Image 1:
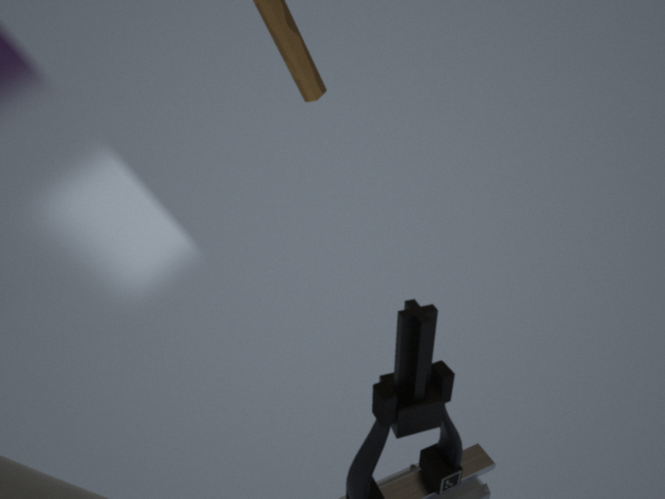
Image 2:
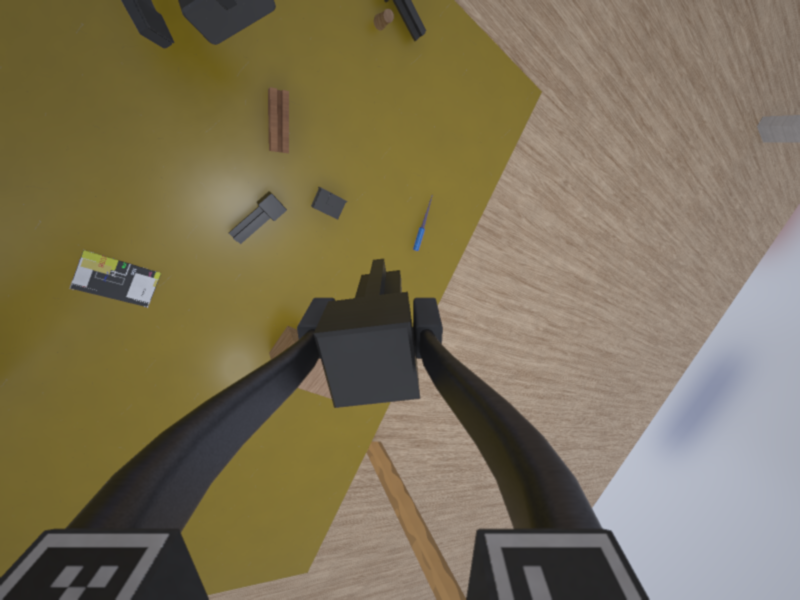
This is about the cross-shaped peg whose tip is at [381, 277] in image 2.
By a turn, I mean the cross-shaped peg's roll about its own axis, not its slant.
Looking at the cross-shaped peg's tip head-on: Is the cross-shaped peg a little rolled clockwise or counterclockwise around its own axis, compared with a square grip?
Clockwise

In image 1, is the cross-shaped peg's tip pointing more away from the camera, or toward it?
Toward
